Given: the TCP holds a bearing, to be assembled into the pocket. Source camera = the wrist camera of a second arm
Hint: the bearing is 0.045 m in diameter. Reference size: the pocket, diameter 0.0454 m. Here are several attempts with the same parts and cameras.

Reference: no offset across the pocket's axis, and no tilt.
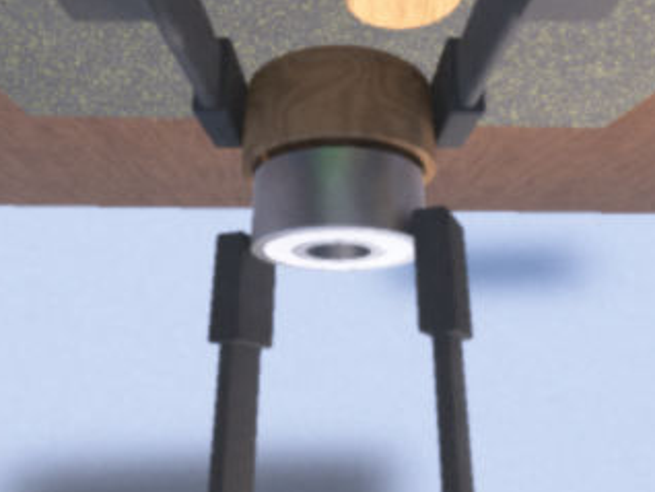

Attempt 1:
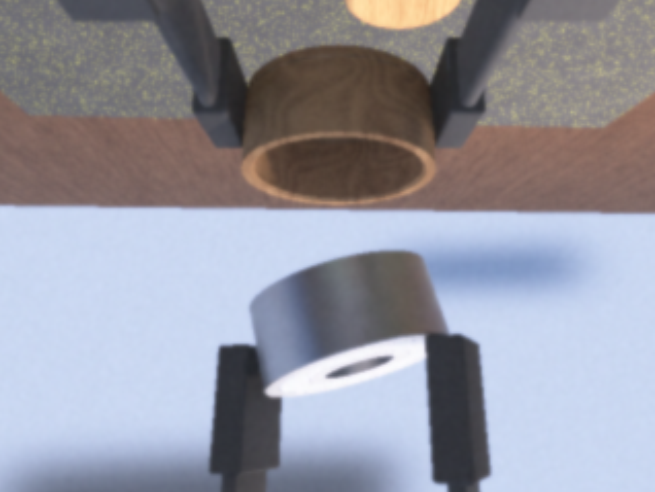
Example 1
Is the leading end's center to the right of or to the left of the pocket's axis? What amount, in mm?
0.0 mm
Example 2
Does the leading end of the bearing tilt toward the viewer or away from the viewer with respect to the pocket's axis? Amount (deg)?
Away, 6°
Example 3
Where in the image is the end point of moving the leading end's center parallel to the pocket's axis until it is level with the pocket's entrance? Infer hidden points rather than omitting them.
(338, 173)
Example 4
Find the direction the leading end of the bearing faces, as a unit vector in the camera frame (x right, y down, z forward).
[-0.26, -0.84, 0.48]

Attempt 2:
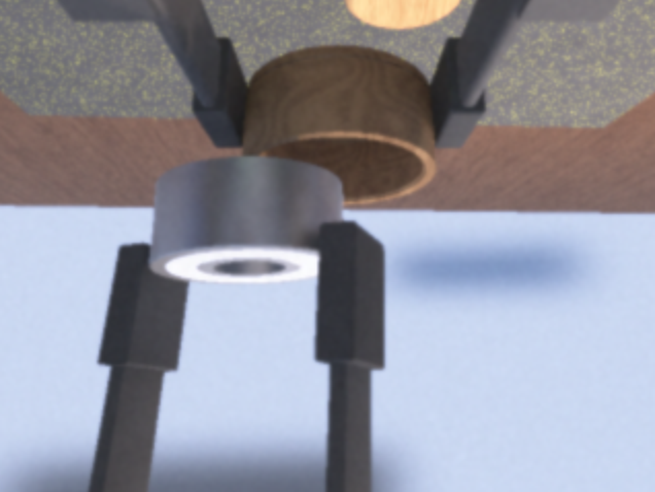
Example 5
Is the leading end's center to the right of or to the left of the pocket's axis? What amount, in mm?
Left, 22.4 mm
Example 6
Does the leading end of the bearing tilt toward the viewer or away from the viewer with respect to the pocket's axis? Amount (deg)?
Toward, 2°
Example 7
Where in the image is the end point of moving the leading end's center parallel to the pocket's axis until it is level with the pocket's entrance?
(253, 157)
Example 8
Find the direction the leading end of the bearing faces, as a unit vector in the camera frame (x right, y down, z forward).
[-0.04, -0.93, 0.38]

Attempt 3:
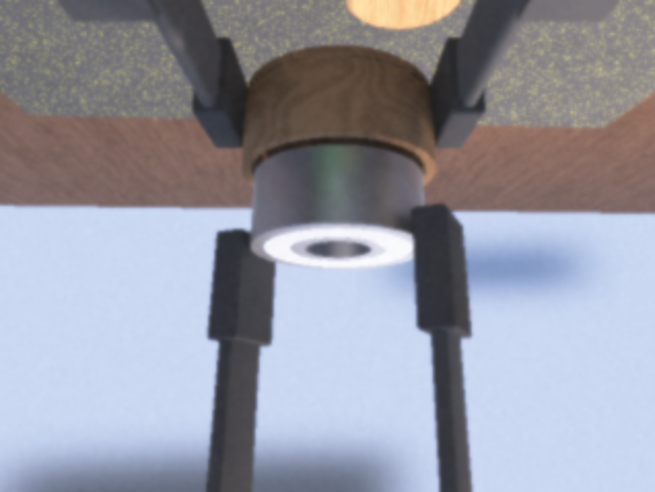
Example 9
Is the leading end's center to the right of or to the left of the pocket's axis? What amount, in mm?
0.0 mm
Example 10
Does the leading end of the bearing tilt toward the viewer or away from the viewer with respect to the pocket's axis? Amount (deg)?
0°
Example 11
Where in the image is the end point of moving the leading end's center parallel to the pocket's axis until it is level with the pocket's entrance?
(338, 173)
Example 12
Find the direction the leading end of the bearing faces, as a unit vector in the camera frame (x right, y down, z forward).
[0.01, -0.91, 0.41]

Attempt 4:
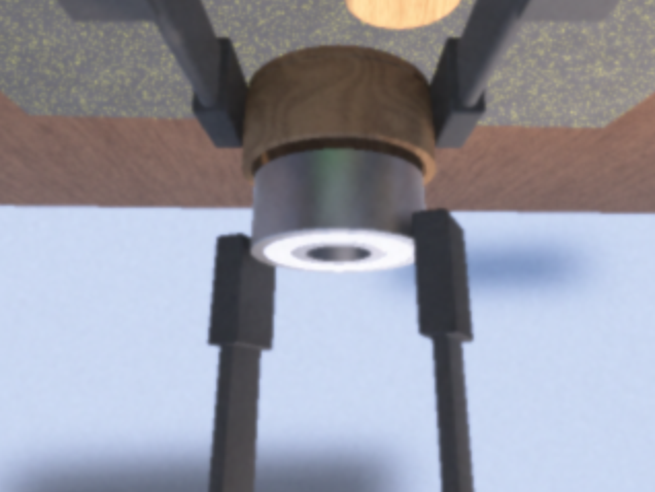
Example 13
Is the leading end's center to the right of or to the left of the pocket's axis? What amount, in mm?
0.0 mm
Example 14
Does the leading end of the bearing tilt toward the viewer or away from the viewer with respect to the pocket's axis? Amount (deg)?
0°
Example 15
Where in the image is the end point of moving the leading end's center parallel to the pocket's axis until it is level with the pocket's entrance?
(338, 173)
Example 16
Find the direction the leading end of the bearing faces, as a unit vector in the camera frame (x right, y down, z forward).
[0.00, -0.91, 0.40]

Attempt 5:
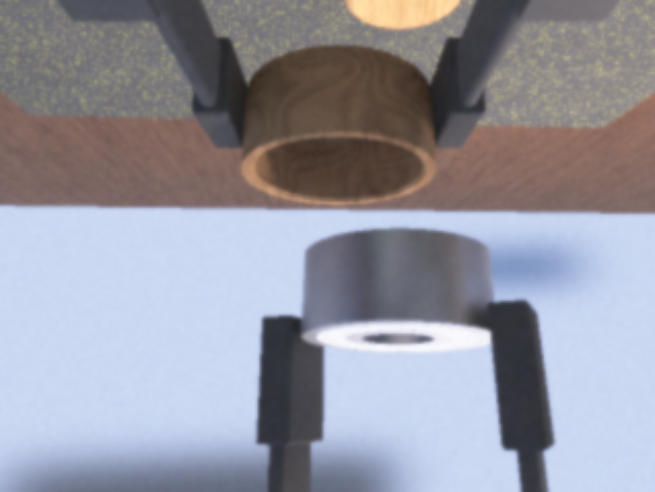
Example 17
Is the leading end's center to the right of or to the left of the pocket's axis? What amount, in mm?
Right, 14.3 mm
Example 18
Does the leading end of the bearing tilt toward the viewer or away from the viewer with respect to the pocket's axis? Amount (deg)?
Away, 2°
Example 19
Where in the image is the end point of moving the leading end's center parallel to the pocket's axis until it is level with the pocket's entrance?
(392, 166)
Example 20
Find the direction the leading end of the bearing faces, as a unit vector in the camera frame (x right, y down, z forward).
[0.02, -0.90, 0.44]
